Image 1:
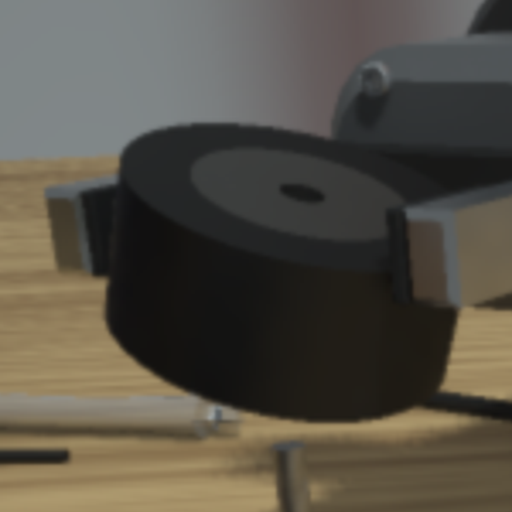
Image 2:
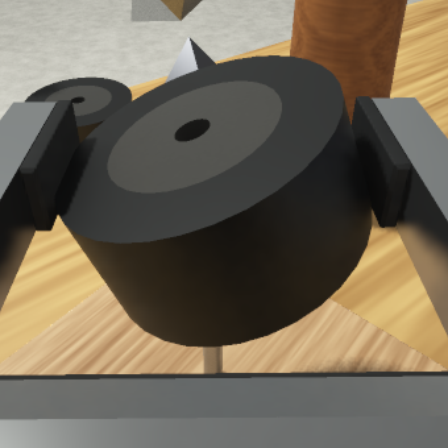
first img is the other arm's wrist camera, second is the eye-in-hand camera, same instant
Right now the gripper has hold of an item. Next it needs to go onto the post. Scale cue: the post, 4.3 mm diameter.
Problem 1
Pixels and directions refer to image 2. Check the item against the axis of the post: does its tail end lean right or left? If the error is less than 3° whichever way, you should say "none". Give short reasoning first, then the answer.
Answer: Lower end at (237, 228)
20 mm back along its center line: (193, 132)
If it were straight, that would be at (239, 126)
The difference has a component of 46.5 px left
At about 6.83 px/mm, that's 46.5 / 6.83 = 6.8 mm
Its tail end leans asin(6.8 / 20) = 20° that way, so its lower end points right
=> left
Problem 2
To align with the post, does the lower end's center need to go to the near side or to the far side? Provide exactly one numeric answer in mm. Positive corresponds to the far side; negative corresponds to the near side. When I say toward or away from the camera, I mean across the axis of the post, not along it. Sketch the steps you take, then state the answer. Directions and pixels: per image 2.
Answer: Image 2: lower end at (237, 228), post at (211, 254)
Image 1: lower end at (278, 342), post at (287, 445)
Let g be the gap along the axis, d the offset away from image 2's camera, and s the offset to the right in image 2
s ≈ 4.7 mm
In image 2 it looks 4.1 mm out along the axis: 0.69 g + 0.72 d - 0.03 s = 4.1
In image 1 it looks 13.3 mm out along the axis: 0.97 g - 0.19 d + 0.18 s = 13.3
Solving: g = 11.8 mm, d = -5.4 mm
=> +5.4
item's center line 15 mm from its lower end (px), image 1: (295, 234)
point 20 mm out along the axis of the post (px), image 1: (269, 289)
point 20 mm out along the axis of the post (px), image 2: (209, 169)
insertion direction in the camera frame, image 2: [0.01, 0.85, 0.52]
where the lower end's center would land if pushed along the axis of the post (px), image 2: (236, 277)
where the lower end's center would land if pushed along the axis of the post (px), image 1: (288, 431)
